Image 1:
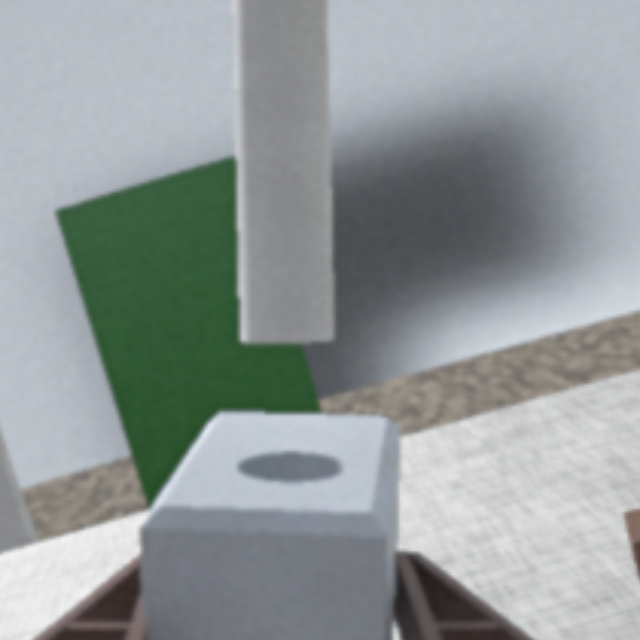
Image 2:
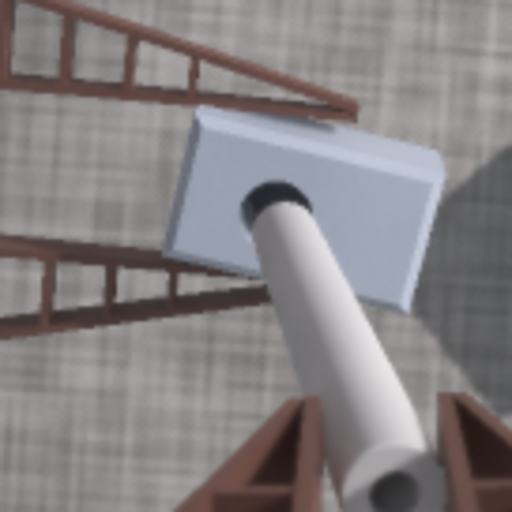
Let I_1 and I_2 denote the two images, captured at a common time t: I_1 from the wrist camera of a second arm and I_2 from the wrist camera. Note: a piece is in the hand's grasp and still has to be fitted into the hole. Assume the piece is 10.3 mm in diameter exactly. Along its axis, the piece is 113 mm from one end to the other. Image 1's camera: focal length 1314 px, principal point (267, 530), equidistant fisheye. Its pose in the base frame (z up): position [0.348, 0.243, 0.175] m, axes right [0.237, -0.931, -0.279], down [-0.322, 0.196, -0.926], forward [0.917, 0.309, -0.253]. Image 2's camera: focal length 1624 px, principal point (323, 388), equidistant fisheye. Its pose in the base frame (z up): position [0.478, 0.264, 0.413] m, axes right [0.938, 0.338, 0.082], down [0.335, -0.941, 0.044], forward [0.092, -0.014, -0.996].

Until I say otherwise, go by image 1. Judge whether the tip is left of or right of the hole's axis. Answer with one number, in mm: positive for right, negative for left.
-0.4
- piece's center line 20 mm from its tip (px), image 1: (283, 160)
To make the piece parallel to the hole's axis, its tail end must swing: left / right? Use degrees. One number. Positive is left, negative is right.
-1
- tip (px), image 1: (287, 339)
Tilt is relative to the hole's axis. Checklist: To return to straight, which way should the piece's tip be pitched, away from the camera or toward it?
The tip should be pitched 7° away from the camera.
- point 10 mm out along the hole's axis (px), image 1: (291, 379)
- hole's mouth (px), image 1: (291, 466)
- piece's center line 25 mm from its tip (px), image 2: (300, 271)
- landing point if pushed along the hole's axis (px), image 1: (287, 461)
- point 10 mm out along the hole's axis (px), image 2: (273, 229)
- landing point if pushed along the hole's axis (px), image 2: (287, 216)
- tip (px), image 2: (284, 234)
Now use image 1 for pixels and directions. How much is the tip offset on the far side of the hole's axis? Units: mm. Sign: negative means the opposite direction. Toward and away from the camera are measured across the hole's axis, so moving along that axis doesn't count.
+1.9
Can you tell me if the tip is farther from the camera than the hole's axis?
yes
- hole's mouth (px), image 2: (275, 217)
